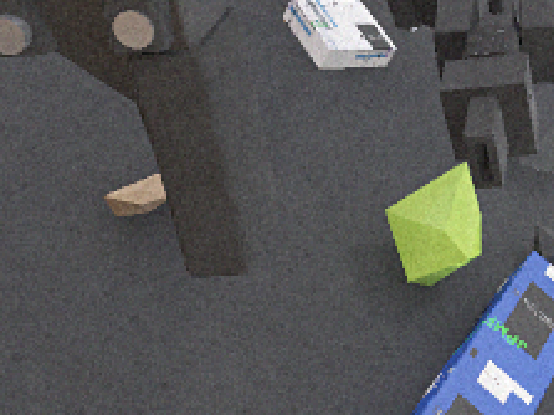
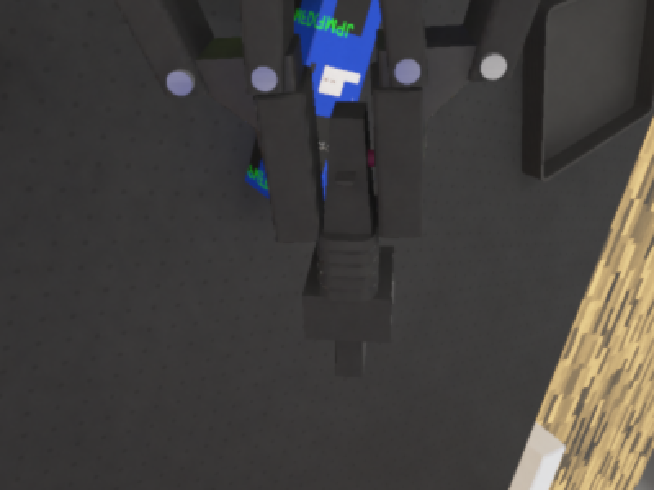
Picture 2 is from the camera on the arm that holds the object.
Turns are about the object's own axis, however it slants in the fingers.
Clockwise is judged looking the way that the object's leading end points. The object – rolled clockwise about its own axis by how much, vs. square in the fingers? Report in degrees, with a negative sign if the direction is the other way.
4.5

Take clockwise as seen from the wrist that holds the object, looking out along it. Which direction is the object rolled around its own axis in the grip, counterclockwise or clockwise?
clockwise
